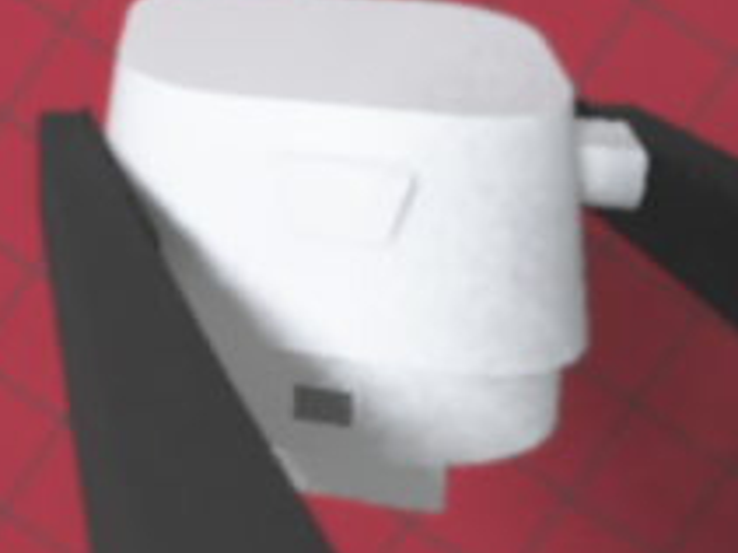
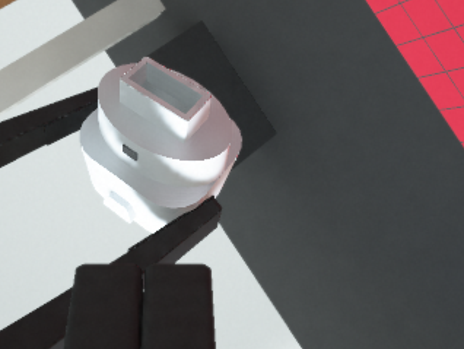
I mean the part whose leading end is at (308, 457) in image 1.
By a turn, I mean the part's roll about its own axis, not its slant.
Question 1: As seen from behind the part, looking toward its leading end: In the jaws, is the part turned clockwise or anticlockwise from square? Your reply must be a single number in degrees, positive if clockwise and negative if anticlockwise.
17

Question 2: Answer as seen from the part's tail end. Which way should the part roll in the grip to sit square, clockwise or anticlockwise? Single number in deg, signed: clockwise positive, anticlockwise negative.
-17
